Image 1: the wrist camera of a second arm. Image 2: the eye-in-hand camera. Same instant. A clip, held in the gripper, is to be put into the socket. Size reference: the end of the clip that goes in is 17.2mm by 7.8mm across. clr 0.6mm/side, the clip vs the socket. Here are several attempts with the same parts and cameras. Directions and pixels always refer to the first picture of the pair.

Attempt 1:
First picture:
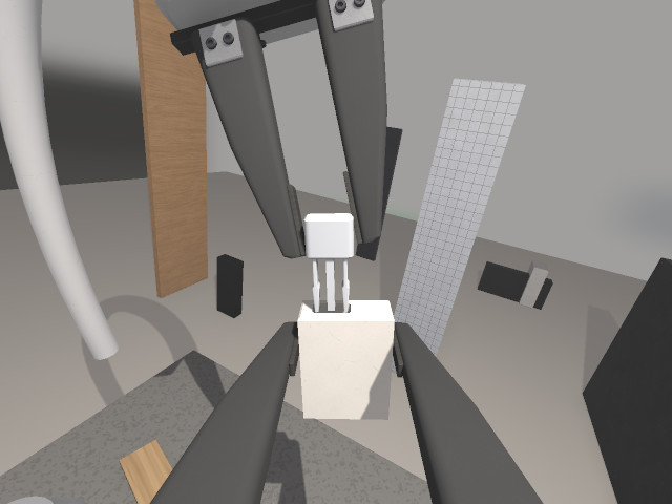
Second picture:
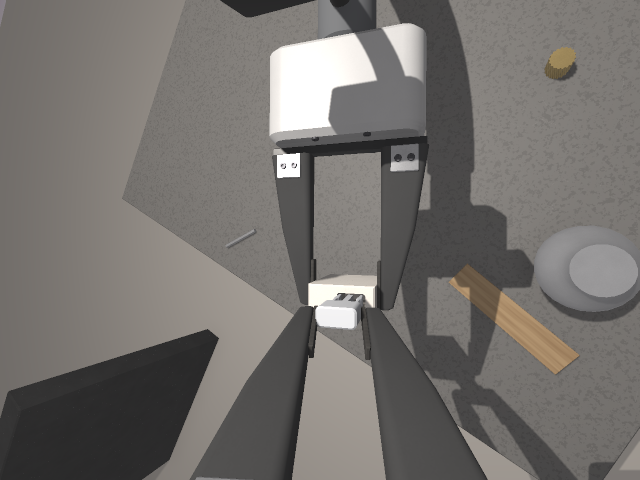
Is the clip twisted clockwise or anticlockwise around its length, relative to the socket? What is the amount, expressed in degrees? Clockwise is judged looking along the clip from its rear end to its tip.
0.0°
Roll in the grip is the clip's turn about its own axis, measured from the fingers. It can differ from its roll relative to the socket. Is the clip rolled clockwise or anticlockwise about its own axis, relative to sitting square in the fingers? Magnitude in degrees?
0.0°
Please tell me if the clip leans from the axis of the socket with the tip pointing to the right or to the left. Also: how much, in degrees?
Right, 0.6°
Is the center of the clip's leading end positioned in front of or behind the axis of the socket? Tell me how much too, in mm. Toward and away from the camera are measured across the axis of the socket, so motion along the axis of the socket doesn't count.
0.0 mm
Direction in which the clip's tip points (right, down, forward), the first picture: [0.02, 0.94, 0.35]

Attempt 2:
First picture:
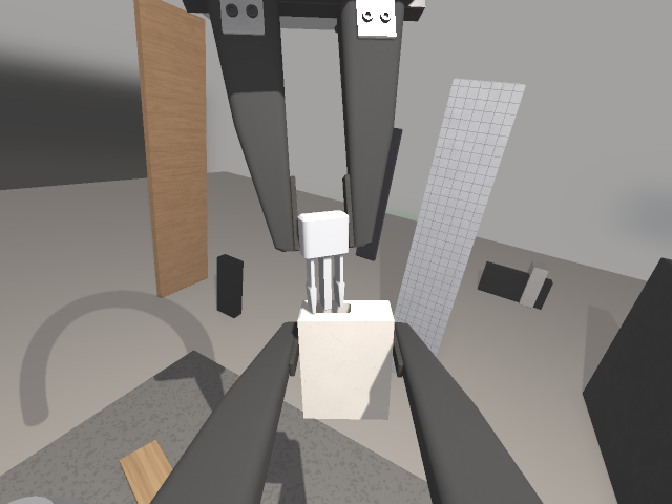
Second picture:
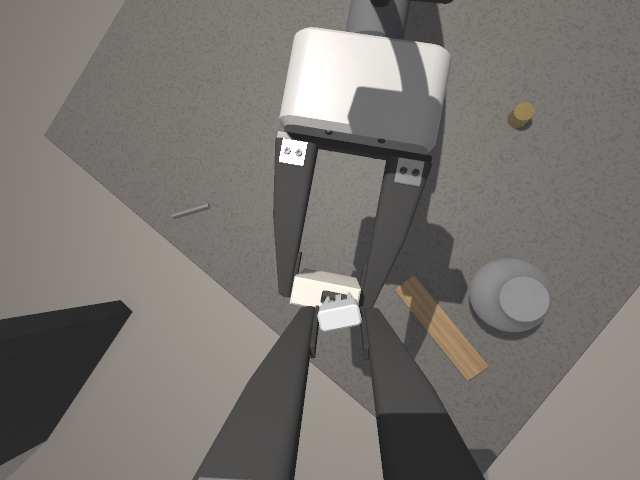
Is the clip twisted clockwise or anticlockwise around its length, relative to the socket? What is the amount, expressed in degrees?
Anticlockwise, 22.7°
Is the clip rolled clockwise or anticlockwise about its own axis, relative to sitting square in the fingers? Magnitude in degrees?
Anticlockwise, 12.4°
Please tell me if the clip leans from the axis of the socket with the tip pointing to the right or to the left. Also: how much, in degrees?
0.0°
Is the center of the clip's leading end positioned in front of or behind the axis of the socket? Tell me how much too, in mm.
0.0 mm
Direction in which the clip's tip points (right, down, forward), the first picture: [0.01, 0.94, 0.35]
